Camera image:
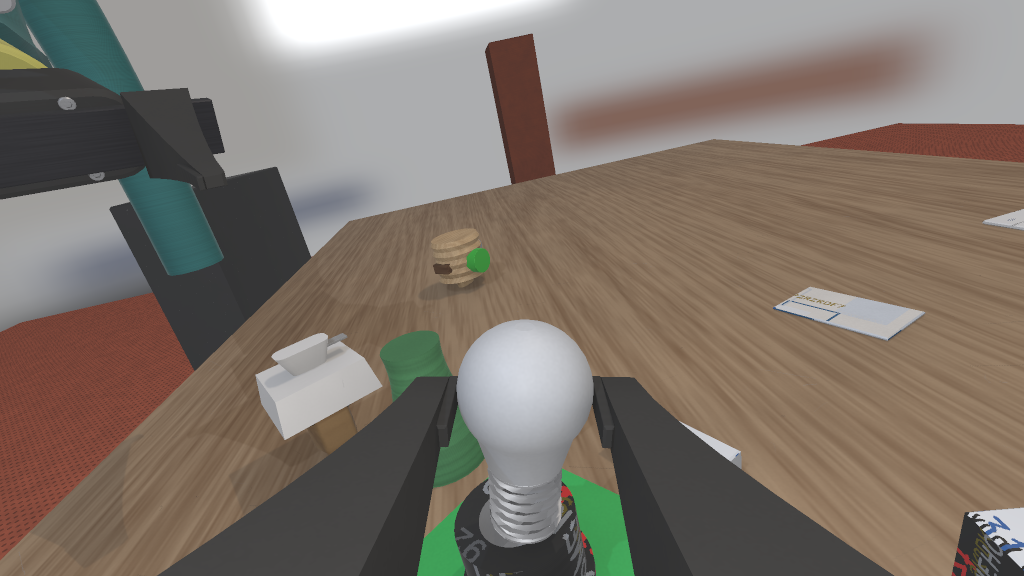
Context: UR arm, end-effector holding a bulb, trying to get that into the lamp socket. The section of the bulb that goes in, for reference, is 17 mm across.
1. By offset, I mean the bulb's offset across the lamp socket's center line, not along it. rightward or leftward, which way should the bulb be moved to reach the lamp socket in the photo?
leftward
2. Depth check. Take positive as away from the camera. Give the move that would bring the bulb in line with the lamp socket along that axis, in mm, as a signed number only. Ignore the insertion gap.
+2.6
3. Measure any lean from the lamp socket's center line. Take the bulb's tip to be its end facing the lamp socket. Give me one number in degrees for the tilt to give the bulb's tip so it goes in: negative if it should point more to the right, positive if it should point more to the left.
-10.6°
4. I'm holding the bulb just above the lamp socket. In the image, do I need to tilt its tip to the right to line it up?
Yes
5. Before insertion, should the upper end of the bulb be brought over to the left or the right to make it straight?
left
